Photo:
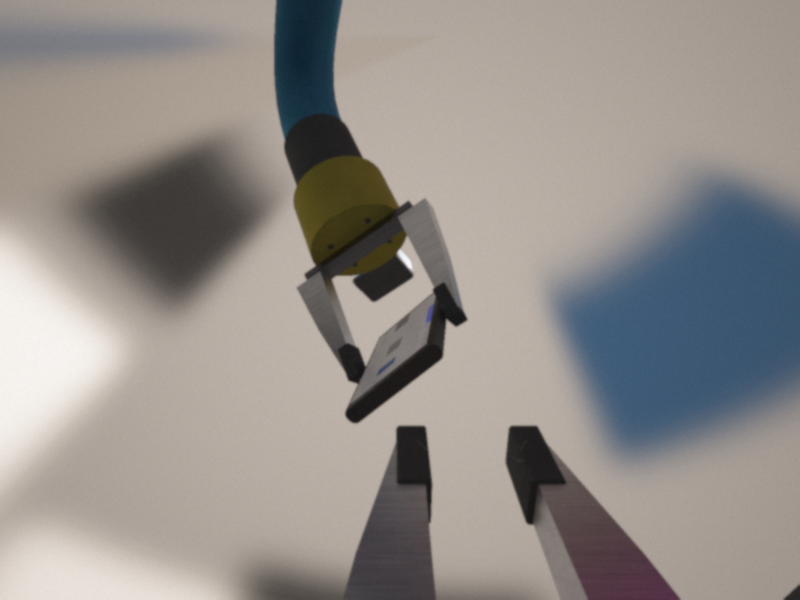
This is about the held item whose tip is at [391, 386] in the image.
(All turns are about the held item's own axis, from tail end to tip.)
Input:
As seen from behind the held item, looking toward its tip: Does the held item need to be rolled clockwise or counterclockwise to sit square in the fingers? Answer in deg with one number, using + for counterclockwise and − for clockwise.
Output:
8
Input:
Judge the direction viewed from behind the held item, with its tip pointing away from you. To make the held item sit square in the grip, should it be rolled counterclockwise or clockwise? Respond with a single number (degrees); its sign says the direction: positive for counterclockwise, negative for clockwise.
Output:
8
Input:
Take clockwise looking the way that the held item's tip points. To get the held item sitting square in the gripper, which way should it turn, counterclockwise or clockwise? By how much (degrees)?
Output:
8° counterclockwise
